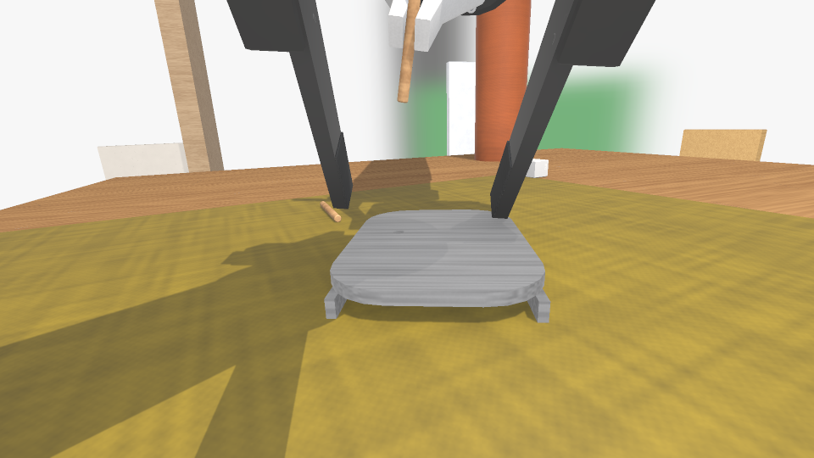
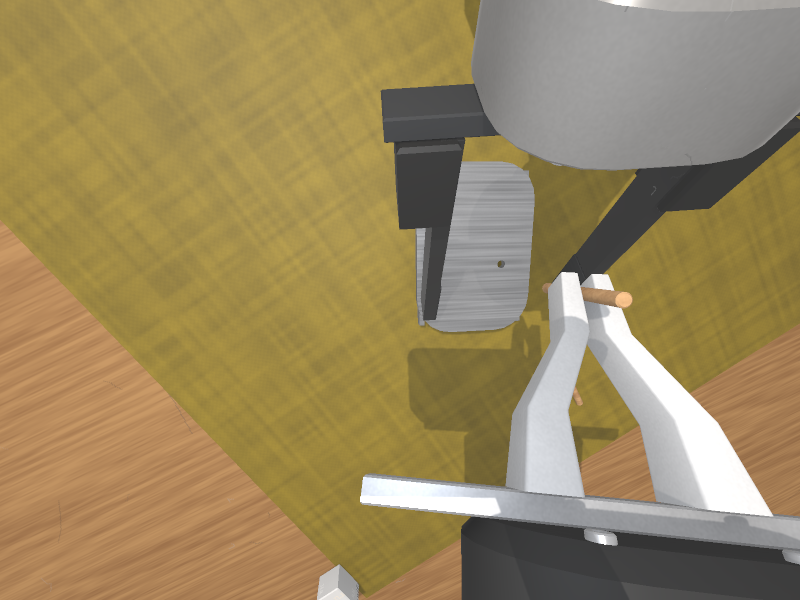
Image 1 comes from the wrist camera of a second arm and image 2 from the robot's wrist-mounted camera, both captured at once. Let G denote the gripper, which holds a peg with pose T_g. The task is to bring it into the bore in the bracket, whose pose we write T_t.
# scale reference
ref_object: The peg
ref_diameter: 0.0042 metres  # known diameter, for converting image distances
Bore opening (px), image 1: (398, 232)
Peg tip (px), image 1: (402, 102)
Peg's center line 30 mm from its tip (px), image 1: (412, 13)
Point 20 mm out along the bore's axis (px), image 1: (396, 183)
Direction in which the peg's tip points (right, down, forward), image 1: [-0.13, 0.91, 0.39]
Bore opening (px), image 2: (501, 264)
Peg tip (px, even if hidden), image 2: (547, 288)
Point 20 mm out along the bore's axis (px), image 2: (518, 267)
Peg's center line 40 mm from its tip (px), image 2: (605, 297)
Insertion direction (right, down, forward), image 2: [-0.11, -0.20, 0.97]
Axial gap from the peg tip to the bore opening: 5.07 cm
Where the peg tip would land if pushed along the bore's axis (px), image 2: (495, 273)
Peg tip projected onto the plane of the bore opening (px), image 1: (407, 228)
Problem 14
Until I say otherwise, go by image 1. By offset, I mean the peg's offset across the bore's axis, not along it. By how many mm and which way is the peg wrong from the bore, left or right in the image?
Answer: 3.5 mm right
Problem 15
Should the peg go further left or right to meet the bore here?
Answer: left
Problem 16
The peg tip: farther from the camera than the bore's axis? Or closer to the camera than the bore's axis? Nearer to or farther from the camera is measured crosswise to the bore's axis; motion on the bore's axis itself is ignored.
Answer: Farther
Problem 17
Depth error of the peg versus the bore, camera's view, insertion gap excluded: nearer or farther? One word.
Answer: farther
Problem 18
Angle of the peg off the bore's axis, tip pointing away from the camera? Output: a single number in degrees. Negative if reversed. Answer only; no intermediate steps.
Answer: +7
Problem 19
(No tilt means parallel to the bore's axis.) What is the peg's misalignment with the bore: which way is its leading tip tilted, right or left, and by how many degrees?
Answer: Left, 9 degrees
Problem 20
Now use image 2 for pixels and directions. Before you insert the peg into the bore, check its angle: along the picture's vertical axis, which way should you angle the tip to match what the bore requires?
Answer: Up
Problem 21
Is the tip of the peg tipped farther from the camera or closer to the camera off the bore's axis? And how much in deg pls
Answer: Farther, 11°
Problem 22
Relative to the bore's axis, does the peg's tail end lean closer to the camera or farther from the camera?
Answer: Closer
